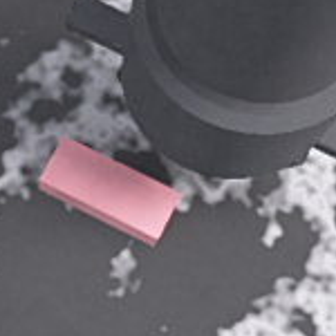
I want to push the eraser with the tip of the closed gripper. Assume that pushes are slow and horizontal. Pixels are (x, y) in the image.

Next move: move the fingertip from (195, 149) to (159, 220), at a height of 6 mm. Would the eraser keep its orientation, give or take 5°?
No.
